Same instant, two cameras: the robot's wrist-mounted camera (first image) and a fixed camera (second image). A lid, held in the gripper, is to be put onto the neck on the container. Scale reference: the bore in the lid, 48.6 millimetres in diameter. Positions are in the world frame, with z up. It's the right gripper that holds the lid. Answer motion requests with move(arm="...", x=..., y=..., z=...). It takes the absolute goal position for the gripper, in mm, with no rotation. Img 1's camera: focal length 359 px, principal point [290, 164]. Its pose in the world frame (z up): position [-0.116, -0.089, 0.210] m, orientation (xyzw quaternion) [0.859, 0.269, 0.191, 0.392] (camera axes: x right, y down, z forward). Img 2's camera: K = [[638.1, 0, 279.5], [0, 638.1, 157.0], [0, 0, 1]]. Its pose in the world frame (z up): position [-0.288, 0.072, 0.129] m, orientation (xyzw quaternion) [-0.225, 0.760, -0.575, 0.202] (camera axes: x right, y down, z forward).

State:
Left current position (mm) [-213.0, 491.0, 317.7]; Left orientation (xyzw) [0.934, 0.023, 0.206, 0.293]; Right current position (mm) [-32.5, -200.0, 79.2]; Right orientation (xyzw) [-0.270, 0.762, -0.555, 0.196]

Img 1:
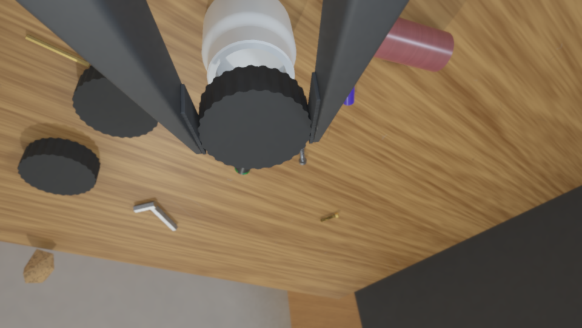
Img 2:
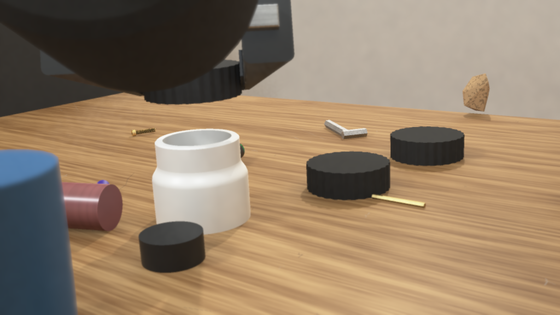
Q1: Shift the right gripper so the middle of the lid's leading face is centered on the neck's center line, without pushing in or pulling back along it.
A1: move(arm="right", x=-32.5, y=-200.1, z=79.2)
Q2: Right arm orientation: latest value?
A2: [-0.270, 0.762, -0.555, 0.196]
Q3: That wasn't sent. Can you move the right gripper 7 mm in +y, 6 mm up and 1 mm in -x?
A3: move(arm="right", x=-33.5, y=-193.0, z=85.2)
